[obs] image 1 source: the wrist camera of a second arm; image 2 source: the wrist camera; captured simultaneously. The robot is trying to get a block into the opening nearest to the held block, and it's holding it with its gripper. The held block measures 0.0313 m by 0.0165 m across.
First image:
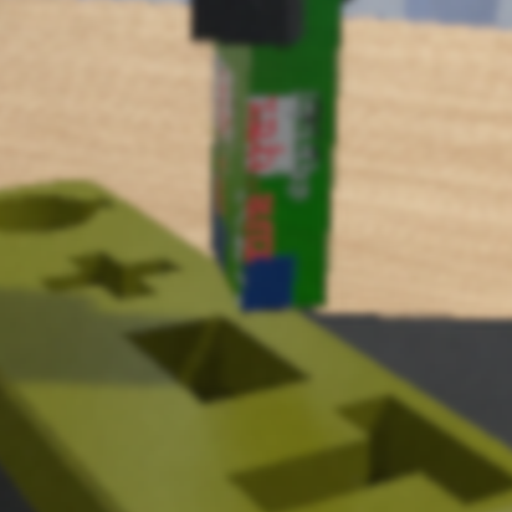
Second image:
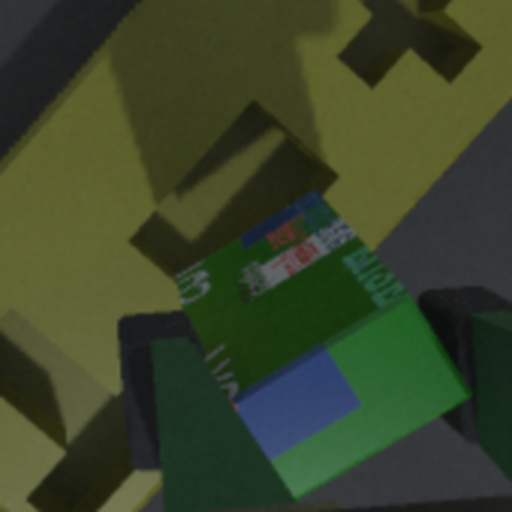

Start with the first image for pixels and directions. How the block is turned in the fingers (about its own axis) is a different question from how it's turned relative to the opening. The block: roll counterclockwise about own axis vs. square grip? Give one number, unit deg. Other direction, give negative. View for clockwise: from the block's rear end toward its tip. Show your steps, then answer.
Across its tip, its midline runs from (227, 280) to (301, 275)
Square in the fingers, that would run from (228, 272) to (301, 283)
So it's rolled about 29° counterclockwise
Answer: +29
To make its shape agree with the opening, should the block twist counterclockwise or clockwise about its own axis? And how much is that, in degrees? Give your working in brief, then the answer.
Across its tip, its midline runs from (227, 280) to (301, 275)
Matched to the opening, that would run from (231, 284) to (297, 271)
So it's rolled about 16° clockwise
Answer: Counterclockwise, 16 degrees
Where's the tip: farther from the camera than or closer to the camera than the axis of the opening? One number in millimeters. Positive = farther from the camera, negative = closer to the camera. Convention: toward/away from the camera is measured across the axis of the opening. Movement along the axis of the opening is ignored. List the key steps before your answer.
Tip at (264, 278), opening at (213, 356)
Gap along the axis ≈ 16.5 mm
Pushed straight in, it lands at (264, 354)
Its miss has a component of 1.2 px farther from the camera
Scale that way ≈ 2.01 px/mm
Offset = 1.2 / 2.01 = 0.6 mm
Answer: +0.6
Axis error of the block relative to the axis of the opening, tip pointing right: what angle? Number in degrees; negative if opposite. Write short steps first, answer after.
Tip at (264, 278)
30 mm back along its center line: (270, 134)
If it were straight, that would be at (264, 130)
The difference has a component of 6.1 px right
At about 5.25 px/mm, that's 6.1 / 5.25 = 1.2 mm
Its rear end leans asin(1.2 / 30) = 2° that way, so its tip points left
Answer: -2
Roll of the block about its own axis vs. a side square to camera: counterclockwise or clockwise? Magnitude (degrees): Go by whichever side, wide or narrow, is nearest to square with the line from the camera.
Counterclockwise, 14 degrees
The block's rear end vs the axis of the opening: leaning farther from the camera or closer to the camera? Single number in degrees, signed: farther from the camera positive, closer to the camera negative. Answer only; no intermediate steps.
-4
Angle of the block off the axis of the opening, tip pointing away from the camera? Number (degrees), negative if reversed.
+4
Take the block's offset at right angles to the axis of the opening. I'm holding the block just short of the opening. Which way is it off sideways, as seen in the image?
Right.
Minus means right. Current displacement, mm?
-10.3 mm
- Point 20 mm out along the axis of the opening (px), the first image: (212, 262)
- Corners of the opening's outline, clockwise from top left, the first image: (120, 333), (222, 313), (314, 379), (203, 405)
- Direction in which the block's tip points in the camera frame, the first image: [-0.01, 0.95, 0.30]
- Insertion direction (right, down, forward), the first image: [0.02, 0.97, 0.23]
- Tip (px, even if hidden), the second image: (267, 267)
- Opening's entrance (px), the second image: (233, 208)
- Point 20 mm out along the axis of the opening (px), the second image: (249, 221)
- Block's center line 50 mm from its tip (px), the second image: (305, 344)
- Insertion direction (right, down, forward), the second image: [-0.02, -0.09, 1.00]
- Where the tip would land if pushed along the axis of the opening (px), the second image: (254, 253)
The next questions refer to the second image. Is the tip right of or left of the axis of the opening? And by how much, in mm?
Right, 4.3 mm
